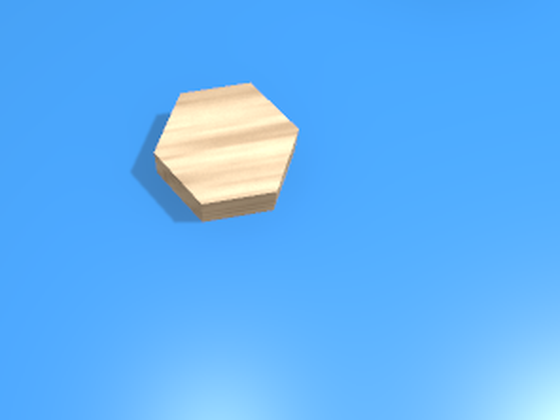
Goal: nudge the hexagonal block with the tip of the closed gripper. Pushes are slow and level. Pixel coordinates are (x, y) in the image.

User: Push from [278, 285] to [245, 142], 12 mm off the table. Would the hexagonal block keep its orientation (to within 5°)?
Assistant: No
